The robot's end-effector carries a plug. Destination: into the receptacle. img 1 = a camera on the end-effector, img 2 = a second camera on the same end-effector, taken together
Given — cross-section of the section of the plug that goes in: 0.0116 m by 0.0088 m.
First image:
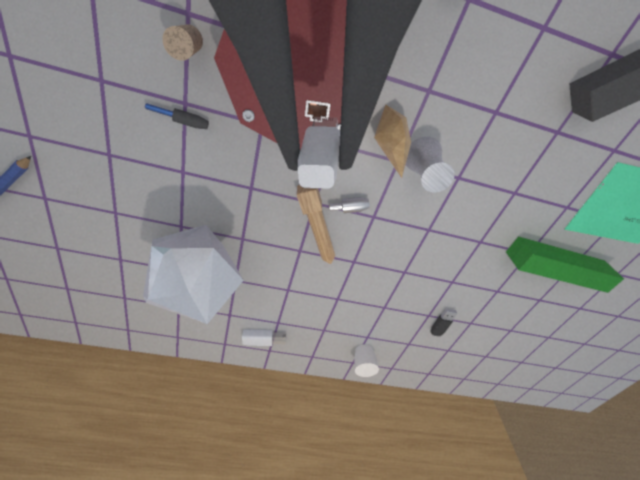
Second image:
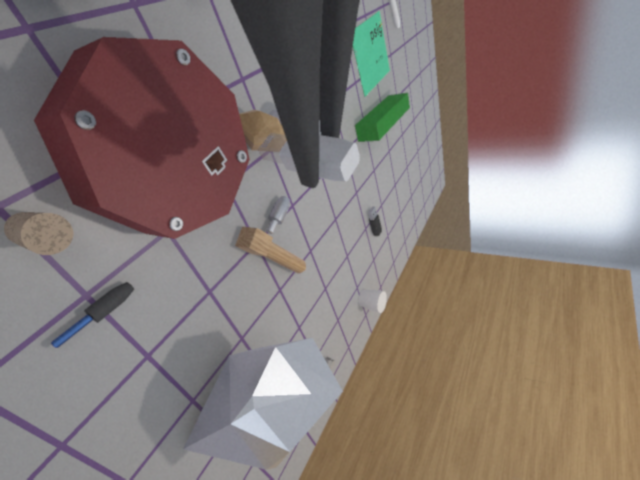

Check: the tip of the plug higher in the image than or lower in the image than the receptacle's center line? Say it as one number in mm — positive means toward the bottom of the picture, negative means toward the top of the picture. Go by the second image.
-5.9

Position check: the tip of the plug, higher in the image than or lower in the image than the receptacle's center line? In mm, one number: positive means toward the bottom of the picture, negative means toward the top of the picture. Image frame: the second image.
-5.9

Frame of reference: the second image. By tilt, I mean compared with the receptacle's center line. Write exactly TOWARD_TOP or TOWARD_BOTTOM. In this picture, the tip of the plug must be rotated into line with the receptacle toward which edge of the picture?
TOWARD_BOTTOM

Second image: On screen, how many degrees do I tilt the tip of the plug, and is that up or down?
11°, down

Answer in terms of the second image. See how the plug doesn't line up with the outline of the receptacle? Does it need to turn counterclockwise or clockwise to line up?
clockwise

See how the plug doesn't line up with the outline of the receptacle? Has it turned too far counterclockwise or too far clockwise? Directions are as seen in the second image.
counterclockwise
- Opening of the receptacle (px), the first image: x=317, y=110
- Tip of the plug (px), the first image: x=326, y=123
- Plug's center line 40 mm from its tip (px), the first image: x=317, y=167
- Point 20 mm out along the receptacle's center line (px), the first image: x=317, y=120
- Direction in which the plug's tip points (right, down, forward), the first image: [0.09, -0.72, 0.69]
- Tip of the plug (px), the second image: x=266, y=146
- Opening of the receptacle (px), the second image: x=215, y=160
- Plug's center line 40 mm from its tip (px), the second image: x=337, y=159
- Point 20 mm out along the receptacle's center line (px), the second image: x=240, y=159
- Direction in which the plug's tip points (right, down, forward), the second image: [-0.84, -0.28, 0.47]
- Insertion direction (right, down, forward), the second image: [-0.84, -0.11, 0.54]
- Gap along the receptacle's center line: 38.7 mm
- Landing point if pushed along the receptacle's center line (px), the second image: x=214, y=149
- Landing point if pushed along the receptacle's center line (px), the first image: x=324, y=102

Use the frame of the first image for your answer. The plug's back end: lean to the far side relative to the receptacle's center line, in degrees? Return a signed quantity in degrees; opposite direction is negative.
+8
